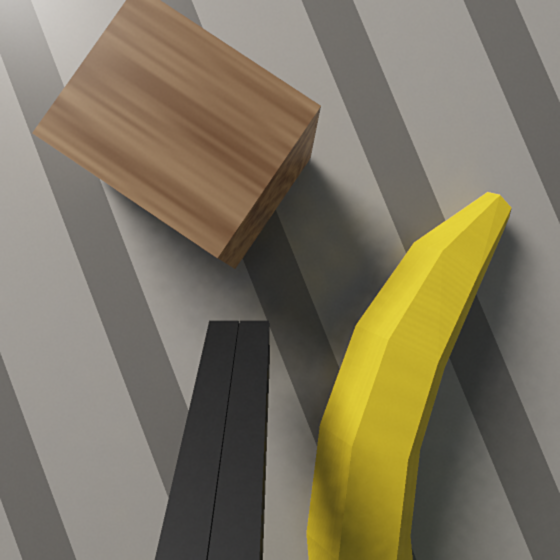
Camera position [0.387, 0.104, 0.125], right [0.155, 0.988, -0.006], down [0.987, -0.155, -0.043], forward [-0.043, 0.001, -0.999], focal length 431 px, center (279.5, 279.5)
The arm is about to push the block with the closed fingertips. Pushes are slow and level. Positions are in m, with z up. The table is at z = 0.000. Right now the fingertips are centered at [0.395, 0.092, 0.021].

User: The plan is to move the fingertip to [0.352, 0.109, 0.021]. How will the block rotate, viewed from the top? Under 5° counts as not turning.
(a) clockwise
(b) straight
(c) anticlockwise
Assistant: c

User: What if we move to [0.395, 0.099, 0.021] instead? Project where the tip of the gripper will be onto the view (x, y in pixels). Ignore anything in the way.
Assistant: [269, 331]

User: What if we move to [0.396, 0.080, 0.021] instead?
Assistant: [189, 351]

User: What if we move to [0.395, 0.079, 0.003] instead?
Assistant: [198, 338]
